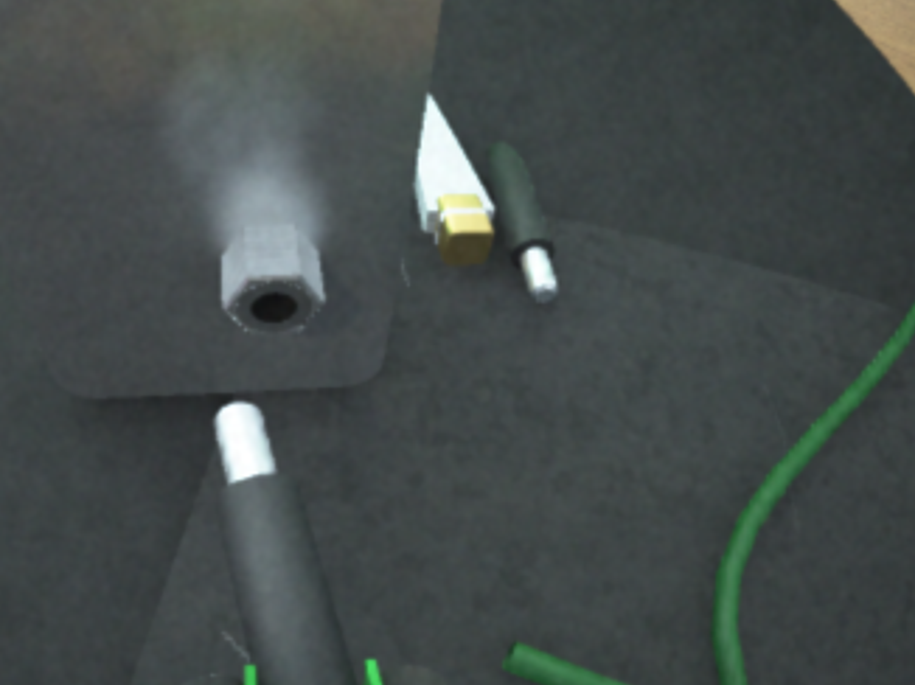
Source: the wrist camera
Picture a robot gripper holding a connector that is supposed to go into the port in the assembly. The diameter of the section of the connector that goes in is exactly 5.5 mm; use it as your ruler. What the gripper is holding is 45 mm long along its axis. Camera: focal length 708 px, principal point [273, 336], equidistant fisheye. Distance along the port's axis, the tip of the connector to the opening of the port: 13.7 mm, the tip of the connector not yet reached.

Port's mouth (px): [273, 308]
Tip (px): [236, 412]
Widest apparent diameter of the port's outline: 47 px
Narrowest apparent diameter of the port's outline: 30 px
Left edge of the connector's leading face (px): [219, 415]
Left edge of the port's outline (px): [250, 309]
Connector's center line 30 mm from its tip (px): [300, 661]
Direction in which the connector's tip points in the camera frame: [-0.23, -0.75, 0.62]
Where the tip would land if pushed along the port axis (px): [233, 321]
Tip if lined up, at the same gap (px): [280, 399]
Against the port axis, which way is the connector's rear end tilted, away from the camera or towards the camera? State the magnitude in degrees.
Towards, 2 degrees
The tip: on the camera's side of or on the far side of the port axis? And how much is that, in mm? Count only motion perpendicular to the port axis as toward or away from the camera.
Far side, 2.3 mm
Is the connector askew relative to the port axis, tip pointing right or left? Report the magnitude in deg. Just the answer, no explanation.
Left, 10 degrees
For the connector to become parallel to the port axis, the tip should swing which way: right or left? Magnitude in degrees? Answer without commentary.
Right, 10 degrees
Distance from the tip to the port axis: 5.7 mm
